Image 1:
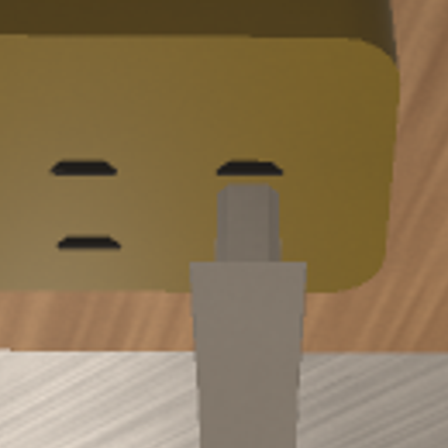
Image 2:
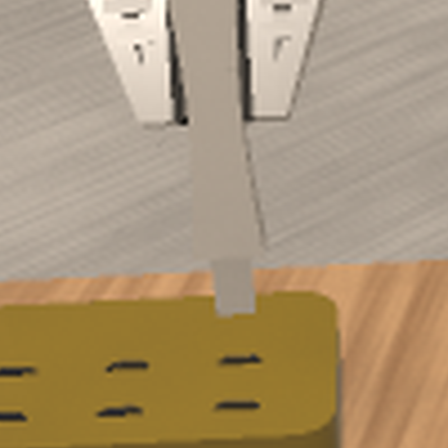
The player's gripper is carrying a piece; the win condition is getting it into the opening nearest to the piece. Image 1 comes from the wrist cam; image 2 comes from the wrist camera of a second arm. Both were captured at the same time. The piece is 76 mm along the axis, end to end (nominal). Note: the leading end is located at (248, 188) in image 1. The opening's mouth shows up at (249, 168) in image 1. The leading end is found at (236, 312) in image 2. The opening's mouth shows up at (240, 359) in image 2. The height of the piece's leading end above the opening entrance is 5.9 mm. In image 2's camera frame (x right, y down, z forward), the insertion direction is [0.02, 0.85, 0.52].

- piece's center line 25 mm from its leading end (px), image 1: (248, 423)
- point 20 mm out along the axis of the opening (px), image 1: (249, 339)
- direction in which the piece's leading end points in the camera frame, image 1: [0.00, -0.58, 0.81]
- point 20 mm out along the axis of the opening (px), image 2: (227, 241)
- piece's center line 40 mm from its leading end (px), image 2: (210, 63)
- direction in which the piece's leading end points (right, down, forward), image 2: [0.02, 0.85, 0.52]
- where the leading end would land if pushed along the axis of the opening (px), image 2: (240, 345)
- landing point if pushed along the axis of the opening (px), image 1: (248, 142)
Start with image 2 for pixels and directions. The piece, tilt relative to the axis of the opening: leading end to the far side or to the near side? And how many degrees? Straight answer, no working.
0°
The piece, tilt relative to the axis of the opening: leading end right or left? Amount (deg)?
0°
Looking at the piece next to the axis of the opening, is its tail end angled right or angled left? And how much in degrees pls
0°
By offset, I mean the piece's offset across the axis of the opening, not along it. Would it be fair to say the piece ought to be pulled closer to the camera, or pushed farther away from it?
pulled
